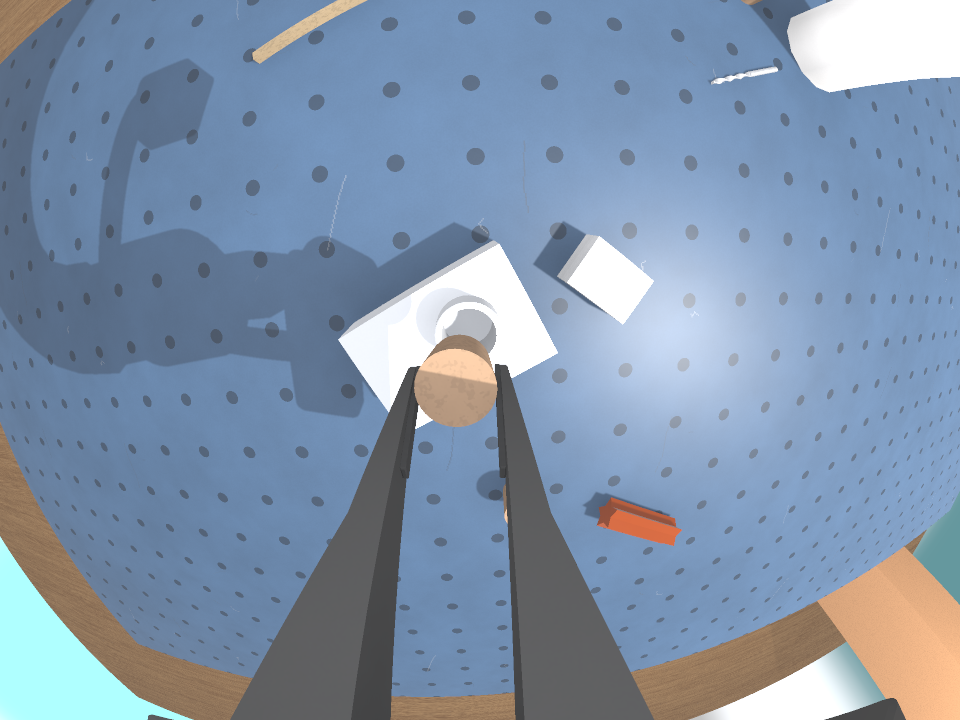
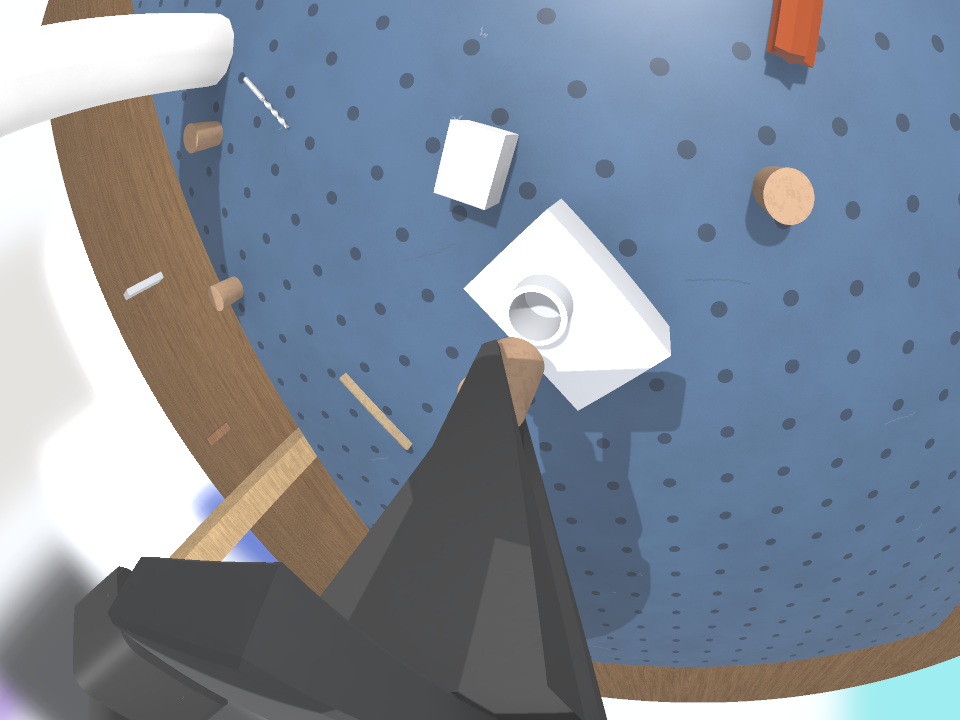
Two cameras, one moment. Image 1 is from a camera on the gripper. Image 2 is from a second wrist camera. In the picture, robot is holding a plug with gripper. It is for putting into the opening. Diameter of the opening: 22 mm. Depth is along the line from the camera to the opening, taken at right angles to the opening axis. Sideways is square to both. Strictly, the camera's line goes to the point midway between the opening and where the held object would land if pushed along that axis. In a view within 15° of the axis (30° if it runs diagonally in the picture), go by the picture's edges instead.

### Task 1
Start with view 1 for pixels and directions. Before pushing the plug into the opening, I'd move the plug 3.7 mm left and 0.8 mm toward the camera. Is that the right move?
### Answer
No. That move goes the wrong way. Swing the plug's rear end 3 degrees right and 4 degrees away from the camera, pivoting on its leading end. Move the plug 3.7 mm right and 0.8 mm toward the camera. Then slide it straight in.
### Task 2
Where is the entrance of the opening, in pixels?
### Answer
(469, 335)
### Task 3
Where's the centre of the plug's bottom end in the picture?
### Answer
(459, 364)
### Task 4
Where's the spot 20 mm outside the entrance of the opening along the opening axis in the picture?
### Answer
(470, 351)
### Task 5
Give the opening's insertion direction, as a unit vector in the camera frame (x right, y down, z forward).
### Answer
[-0.05, -0.33, 0.94]
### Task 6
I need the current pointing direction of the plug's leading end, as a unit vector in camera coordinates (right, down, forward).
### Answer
[0.00, -0.27, 0.96]
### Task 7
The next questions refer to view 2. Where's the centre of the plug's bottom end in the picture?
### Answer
(517, 361)
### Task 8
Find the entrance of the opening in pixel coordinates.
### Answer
(534, 317)
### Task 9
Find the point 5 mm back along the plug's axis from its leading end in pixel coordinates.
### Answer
(512, 369)
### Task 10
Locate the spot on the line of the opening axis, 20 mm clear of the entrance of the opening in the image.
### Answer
(520, 339)
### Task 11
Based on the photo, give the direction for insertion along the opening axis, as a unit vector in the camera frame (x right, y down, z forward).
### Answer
[0.37, -0.49, 0.79]
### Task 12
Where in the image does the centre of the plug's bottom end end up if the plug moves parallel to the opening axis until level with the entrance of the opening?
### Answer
(538, 324)
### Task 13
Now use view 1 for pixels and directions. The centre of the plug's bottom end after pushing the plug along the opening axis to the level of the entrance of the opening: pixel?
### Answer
(459, 338)
